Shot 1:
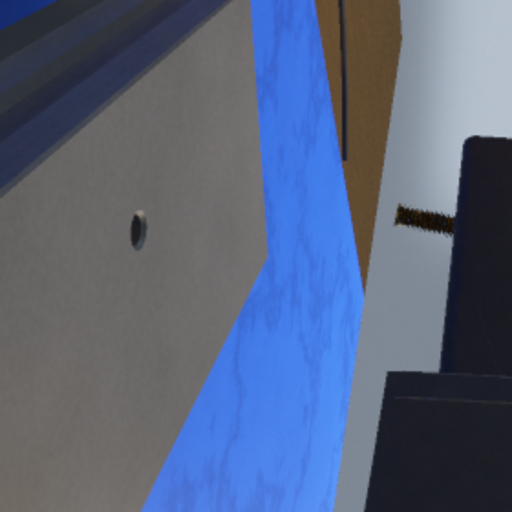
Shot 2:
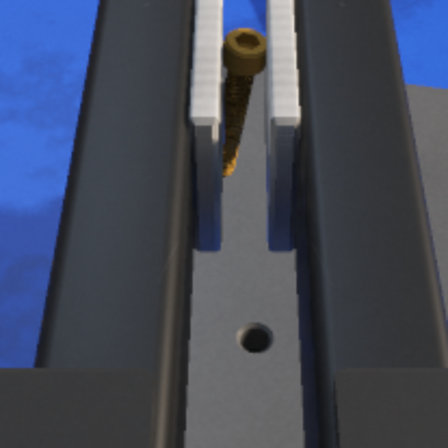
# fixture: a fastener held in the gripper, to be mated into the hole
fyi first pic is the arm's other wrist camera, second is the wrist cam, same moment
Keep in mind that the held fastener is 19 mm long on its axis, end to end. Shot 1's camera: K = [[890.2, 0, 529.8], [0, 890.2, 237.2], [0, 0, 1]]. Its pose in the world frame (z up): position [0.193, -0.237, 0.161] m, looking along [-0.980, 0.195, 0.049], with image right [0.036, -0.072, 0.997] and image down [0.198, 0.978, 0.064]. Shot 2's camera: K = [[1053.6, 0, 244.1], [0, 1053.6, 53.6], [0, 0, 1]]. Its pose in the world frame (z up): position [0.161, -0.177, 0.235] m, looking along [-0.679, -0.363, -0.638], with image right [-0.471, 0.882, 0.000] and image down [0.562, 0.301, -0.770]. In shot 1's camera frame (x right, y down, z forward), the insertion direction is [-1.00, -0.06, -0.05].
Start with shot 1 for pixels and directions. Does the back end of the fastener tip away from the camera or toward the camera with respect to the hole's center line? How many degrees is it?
away, 5 degrees
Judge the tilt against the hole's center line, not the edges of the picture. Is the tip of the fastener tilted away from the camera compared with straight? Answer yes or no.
no
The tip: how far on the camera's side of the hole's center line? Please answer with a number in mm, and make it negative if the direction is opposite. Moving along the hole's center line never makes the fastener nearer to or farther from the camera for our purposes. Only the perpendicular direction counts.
+2
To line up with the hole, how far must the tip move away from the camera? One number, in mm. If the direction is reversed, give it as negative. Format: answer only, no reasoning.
+2
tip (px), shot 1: (396, 214)
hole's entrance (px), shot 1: (138, 230)
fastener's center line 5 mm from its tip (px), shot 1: (438, 223)
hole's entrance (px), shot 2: (255, 338)
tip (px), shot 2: (220, 168)
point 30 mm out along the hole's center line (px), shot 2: (256, 176)
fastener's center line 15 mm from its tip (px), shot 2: (241, 68)
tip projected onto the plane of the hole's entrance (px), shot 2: (224, 331)
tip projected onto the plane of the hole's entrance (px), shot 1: (135, 197)
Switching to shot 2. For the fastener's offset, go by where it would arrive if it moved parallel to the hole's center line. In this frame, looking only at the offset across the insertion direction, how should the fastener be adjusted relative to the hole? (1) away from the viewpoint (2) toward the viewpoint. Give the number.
2
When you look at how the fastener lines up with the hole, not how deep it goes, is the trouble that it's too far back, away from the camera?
Yes
